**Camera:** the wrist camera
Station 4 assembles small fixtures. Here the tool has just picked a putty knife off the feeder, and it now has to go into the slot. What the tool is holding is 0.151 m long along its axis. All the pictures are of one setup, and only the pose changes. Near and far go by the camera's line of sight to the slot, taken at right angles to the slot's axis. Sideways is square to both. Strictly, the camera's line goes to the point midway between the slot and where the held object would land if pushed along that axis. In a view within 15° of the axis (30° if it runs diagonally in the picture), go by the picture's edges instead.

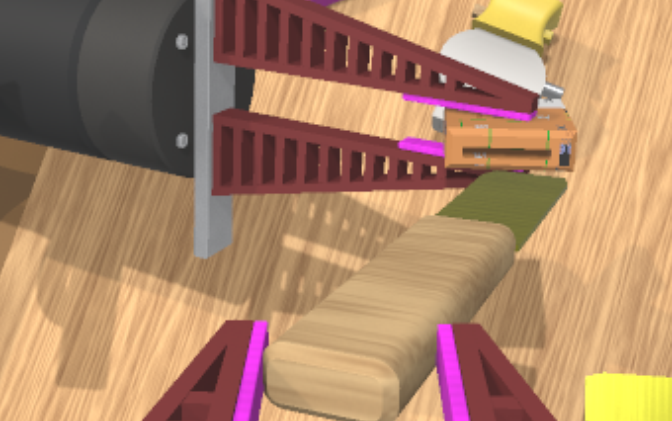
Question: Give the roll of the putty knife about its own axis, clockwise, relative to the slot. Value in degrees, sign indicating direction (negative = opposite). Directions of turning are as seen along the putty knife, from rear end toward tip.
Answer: 0
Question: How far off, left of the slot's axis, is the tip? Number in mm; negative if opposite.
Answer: -5
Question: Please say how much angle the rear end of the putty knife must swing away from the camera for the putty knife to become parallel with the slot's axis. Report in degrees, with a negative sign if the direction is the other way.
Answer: 9
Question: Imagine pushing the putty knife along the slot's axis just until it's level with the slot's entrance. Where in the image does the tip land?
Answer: (527, 166)

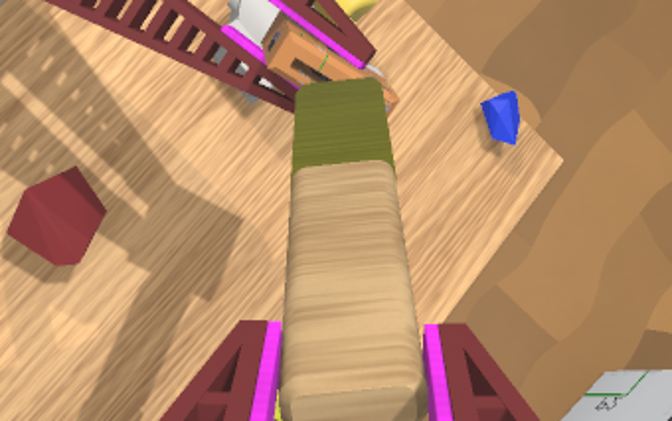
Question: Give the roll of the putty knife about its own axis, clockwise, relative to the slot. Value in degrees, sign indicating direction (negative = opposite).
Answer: -39
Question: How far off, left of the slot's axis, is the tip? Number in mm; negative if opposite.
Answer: -2
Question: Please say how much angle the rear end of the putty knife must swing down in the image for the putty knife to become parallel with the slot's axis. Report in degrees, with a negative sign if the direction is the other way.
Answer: -7
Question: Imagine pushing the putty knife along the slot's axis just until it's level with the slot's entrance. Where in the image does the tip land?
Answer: (338, 80)

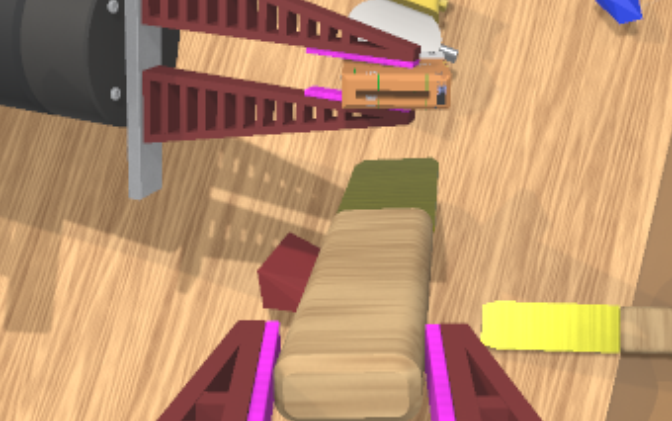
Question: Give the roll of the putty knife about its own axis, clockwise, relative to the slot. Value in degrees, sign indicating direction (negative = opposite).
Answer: -4
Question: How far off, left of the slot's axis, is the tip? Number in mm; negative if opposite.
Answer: 0
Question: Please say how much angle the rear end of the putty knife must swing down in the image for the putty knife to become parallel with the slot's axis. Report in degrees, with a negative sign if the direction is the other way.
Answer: 3
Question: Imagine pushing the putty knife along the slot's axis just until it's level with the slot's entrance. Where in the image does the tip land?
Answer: (392, 109)

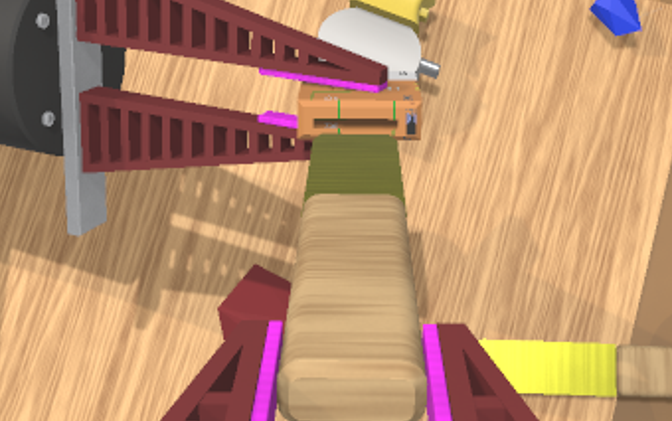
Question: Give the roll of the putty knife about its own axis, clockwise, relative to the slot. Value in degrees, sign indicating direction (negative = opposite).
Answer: 0
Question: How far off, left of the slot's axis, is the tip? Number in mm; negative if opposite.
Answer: 0
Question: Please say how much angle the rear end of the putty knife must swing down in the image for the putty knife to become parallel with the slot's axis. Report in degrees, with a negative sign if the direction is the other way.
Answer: 0
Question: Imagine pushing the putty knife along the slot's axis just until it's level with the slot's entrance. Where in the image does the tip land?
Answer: (355, 123)

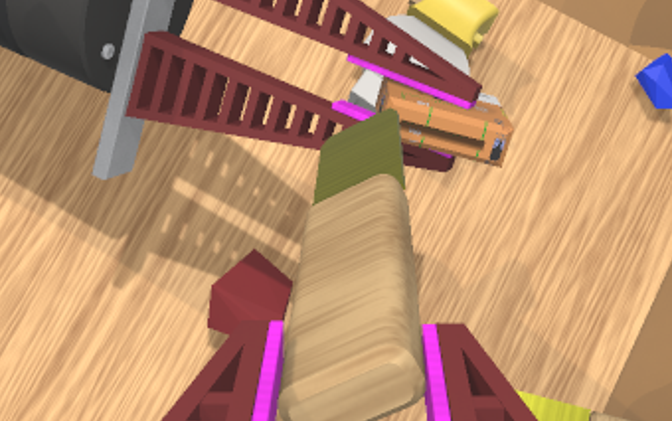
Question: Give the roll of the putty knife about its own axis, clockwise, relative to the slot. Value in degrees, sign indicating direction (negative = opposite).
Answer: -42
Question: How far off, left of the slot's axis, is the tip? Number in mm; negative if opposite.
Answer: 24
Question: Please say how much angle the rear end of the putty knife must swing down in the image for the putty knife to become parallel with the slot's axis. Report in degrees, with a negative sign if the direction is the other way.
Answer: -2
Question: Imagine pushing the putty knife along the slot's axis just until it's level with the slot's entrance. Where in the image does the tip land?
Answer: (359, 123)

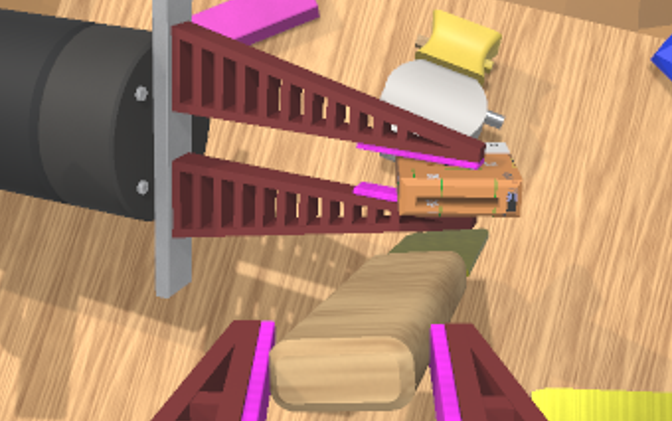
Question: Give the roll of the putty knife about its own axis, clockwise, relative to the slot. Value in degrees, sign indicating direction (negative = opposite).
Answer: -7
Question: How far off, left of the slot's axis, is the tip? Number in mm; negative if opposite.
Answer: 4
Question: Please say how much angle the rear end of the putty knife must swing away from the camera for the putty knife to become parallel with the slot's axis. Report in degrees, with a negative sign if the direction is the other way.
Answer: 15
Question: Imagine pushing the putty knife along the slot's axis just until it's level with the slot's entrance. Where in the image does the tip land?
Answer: (446, 212)

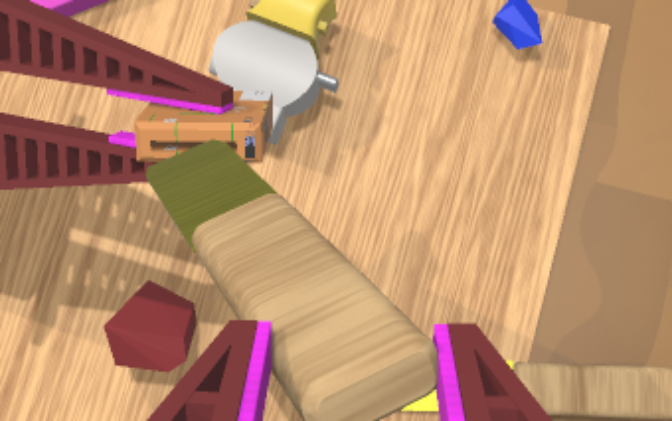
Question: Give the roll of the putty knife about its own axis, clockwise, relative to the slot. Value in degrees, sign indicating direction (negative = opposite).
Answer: -19
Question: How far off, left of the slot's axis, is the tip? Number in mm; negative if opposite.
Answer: 2
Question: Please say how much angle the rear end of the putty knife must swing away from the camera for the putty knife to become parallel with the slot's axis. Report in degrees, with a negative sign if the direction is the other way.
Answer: 12
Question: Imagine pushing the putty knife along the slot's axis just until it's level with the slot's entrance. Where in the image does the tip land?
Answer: (188, 141)

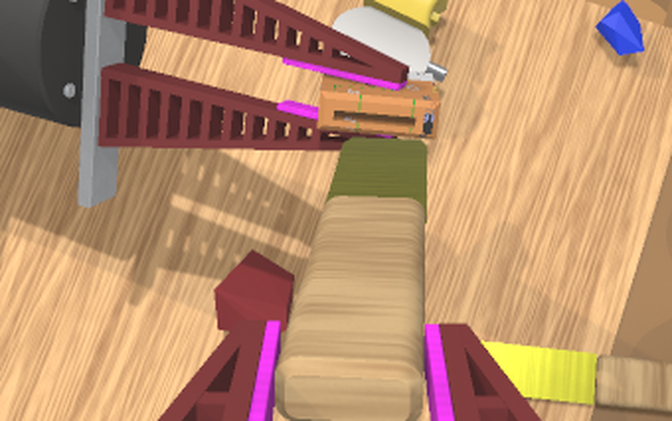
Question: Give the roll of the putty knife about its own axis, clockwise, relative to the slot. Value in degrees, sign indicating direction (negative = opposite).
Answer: -5
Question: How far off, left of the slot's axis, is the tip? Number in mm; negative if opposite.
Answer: -3
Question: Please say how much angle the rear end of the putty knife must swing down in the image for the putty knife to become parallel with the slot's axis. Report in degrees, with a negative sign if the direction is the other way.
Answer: 1
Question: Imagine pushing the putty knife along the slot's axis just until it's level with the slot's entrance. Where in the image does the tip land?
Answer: (384, 119)
